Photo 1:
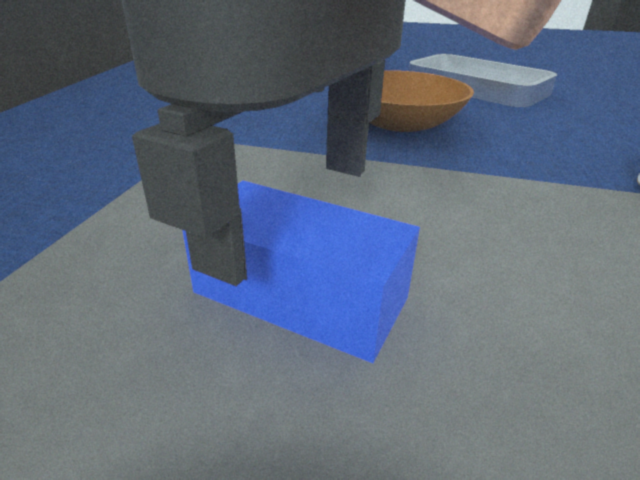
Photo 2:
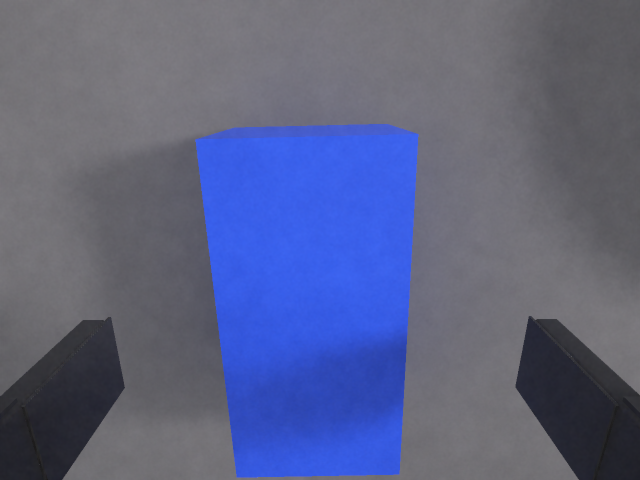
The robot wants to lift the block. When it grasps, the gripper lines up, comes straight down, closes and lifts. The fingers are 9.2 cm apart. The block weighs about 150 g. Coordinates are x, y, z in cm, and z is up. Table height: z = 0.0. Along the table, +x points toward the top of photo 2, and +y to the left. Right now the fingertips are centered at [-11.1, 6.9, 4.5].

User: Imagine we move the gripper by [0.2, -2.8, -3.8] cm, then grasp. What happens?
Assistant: A finger hits the block on the way in.

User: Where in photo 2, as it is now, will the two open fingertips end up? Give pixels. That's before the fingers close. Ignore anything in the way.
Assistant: [262, 277] and [552, 276]

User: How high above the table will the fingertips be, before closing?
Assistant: 0.7 cm

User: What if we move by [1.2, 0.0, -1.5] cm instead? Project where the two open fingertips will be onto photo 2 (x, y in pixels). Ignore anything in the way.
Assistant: [138, 278] and [501, 277]
